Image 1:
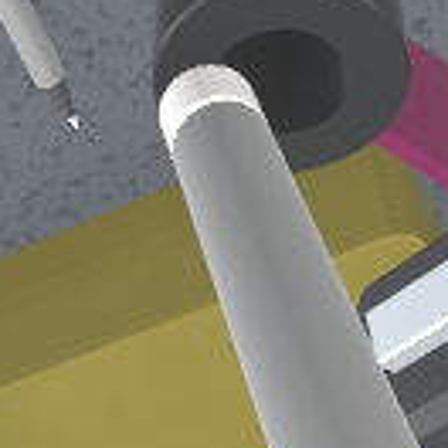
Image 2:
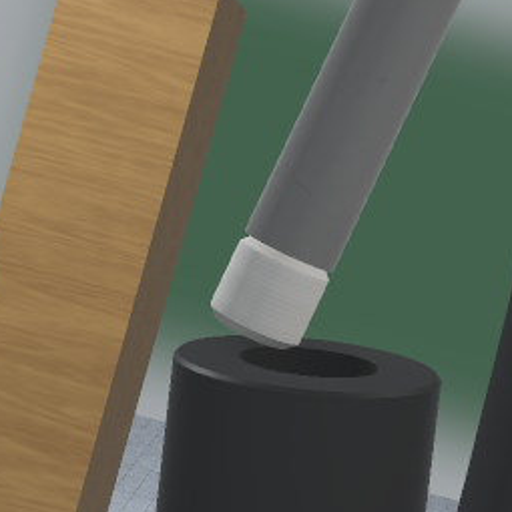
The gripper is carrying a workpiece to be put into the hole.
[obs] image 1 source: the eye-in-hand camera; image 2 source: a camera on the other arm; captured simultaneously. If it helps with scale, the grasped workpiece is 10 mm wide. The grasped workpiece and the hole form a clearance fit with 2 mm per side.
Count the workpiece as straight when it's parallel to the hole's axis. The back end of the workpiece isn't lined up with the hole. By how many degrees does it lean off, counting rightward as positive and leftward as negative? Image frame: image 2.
+19°
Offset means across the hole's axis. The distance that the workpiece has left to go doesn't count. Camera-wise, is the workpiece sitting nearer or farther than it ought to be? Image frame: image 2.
farther
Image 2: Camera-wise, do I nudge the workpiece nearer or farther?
nearer
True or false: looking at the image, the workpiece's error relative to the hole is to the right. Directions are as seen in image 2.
False
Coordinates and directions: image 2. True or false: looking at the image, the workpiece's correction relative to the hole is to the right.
True
